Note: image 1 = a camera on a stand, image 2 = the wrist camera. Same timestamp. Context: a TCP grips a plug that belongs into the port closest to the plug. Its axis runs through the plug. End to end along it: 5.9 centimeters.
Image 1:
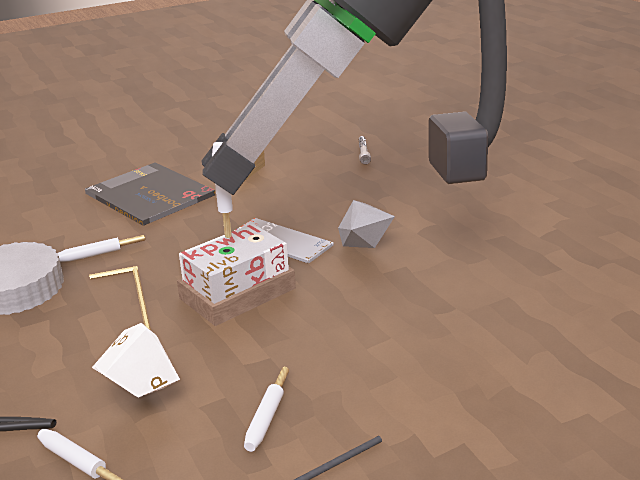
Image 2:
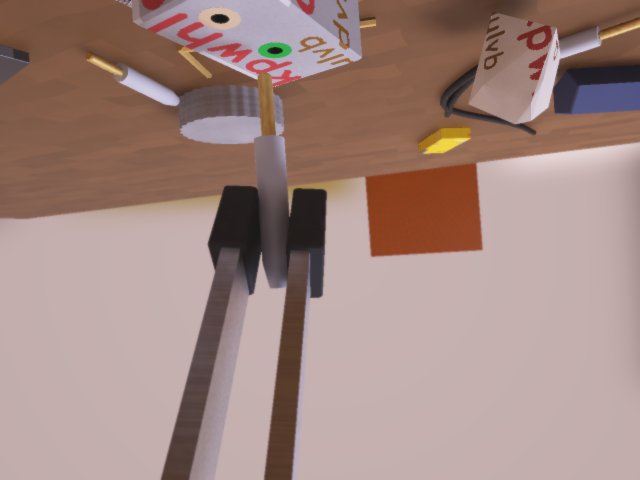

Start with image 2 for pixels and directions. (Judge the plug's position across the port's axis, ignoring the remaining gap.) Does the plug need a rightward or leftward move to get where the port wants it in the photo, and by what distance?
Rightward, 3.4 mm
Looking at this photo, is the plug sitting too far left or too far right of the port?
It's sitting too far left.
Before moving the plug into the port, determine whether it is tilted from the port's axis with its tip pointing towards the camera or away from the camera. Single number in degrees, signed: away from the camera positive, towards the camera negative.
0.0
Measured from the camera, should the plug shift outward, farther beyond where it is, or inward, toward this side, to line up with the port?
Outward
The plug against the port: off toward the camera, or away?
toward the camera
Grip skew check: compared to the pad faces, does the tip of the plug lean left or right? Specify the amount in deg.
Left, 6.4 degrees
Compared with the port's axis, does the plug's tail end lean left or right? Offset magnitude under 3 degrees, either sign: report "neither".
neither
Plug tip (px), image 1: [228, 236]
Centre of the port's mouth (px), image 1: [226, 250]
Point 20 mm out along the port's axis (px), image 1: [223, 220]
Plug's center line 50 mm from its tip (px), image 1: [219, 158]
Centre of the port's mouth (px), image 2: [275, 50]
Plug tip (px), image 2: [264, 74]
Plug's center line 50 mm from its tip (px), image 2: [277, 254]
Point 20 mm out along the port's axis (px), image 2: [280, 121]
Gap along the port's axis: 7.3 mm
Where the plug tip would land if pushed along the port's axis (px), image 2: [262, 48]
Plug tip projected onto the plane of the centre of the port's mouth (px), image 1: [229, 247]
